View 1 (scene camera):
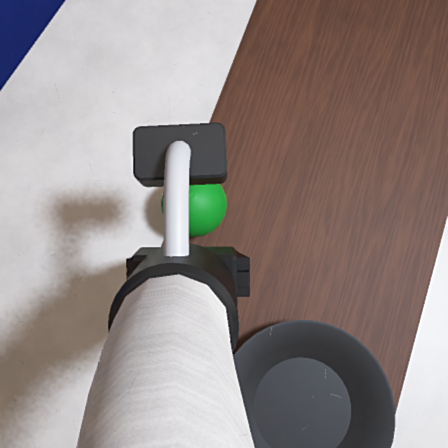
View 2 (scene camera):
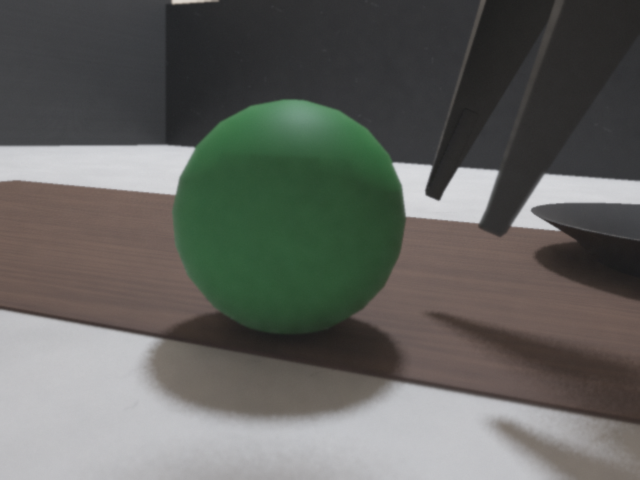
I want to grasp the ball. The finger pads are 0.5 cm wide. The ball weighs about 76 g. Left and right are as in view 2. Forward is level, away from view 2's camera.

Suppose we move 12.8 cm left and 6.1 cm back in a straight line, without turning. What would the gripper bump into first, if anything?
The ball
